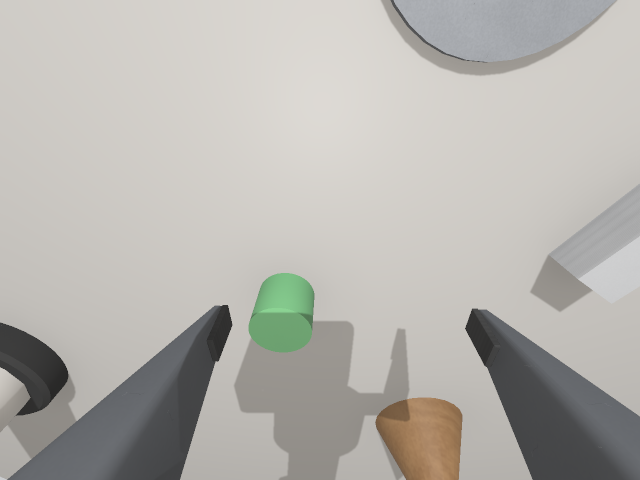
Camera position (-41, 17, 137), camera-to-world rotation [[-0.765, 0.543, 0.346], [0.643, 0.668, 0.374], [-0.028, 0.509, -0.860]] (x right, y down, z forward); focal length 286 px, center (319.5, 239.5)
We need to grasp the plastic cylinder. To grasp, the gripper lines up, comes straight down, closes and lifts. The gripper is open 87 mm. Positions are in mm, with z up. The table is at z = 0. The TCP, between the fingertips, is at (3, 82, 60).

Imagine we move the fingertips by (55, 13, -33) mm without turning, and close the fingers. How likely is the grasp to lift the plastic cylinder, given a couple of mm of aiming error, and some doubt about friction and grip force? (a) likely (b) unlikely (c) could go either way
c
